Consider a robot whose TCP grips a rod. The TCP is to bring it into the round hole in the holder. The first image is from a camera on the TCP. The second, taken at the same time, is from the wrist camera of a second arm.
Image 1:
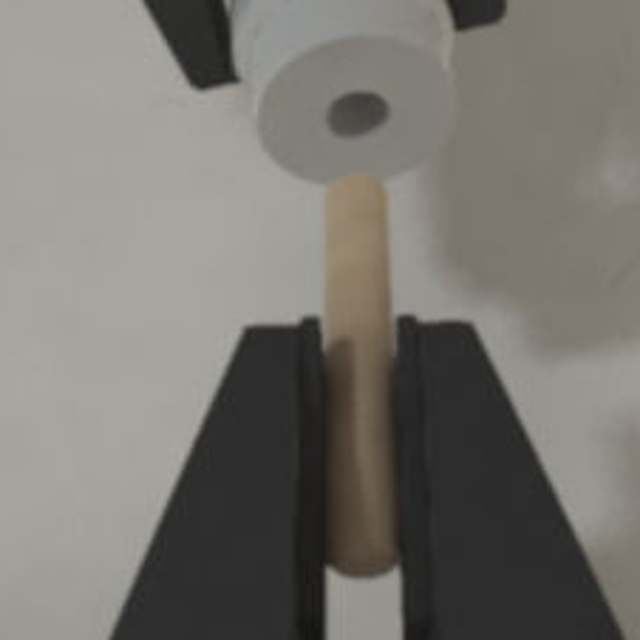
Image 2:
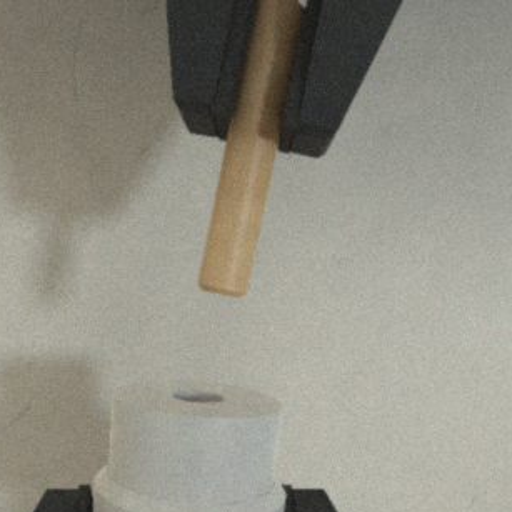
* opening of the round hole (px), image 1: [358, 116]
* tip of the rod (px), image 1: [355, 190]
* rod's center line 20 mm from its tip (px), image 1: [360, 417]
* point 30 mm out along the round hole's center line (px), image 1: [416, 416]
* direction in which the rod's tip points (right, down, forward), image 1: [-0.02, -0.83, 0.56]
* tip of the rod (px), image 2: [220, 294]
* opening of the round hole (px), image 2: [197, 396]
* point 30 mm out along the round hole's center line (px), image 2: [222, 99]
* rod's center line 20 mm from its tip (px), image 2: [262, 94]
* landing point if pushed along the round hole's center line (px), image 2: [211, 402]
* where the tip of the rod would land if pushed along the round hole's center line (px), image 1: [339, 100]
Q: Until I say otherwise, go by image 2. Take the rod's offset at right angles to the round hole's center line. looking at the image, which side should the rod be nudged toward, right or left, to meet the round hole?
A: left
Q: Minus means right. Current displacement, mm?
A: -1.4 mm
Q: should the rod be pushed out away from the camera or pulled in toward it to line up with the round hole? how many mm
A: pushed out away from the camera, 2.0 mm
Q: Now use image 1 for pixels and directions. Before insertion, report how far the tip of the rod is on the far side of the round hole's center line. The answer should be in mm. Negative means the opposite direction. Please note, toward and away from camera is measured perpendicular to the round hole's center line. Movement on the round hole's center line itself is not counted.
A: -2.1
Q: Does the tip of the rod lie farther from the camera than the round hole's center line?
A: no
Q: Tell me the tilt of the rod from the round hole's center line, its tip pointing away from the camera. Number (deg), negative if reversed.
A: -1
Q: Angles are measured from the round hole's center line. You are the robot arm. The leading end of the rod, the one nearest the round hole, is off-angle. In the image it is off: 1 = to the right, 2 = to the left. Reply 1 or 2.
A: 1
